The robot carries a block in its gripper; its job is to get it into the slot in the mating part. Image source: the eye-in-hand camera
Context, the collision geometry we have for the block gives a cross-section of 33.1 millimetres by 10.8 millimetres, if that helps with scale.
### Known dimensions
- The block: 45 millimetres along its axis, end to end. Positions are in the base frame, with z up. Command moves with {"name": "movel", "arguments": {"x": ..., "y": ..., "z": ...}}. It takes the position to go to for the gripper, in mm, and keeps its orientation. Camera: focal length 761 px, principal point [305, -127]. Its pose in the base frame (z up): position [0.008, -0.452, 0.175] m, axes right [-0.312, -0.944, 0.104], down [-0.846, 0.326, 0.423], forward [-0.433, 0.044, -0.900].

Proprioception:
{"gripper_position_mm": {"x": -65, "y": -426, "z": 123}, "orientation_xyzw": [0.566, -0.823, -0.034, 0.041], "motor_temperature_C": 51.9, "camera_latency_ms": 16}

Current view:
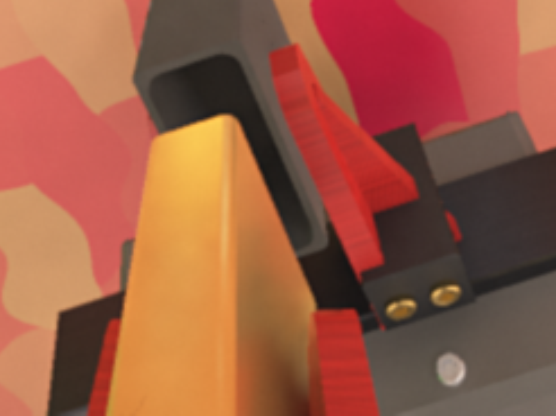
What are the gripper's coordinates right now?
{"x": -65, "y": -426, "z": 123}
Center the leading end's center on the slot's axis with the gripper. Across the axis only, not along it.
{"name": "movel", "arguments": {"x": -65, "y": -426, "z": 123}}
